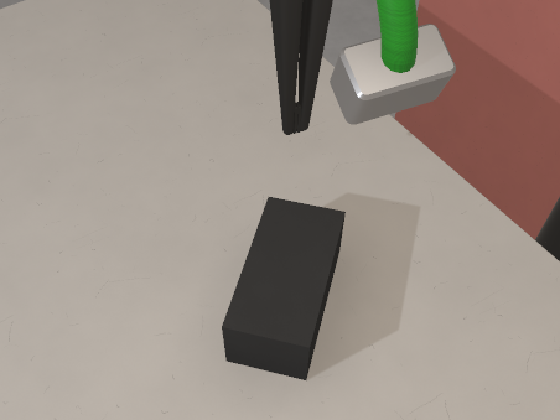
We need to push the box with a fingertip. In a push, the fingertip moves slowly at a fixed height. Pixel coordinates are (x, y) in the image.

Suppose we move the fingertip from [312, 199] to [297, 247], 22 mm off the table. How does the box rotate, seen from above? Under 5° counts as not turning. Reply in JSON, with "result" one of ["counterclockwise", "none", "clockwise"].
{"result": "none"}
